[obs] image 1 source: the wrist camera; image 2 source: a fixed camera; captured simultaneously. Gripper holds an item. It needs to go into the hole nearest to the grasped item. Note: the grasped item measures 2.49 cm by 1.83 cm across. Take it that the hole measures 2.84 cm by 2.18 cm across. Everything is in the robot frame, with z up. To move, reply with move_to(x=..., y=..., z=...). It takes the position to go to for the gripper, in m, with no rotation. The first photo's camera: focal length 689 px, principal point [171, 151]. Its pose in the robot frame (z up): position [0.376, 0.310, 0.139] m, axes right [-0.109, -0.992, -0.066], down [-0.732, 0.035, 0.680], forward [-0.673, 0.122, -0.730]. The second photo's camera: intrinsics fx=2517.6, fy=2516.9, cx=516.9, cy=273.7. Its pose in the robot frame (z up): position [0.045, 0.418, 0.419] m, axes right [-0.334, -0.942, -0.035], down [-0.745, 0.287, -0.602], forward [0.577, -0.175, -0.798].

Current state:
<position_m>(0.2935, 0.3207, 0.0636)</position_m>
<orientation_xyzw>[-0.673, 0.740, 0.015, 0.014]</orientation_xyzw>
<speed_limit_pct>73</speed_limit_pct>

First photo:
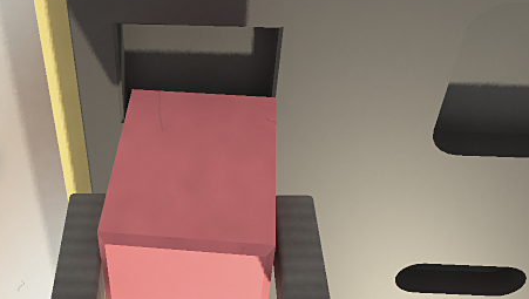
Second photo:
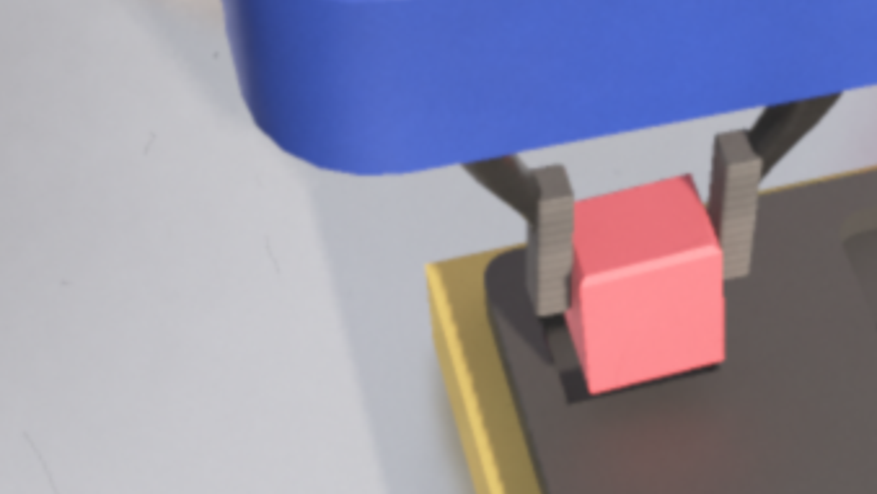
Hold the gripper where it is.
move_to(x=0.2935, y=0.3207, z=0.0636)

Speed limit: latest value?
73%

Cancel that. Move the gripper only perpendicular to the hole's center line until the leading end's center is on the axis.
move_to(x=0.2998, y=0.3216, z=0.0636)
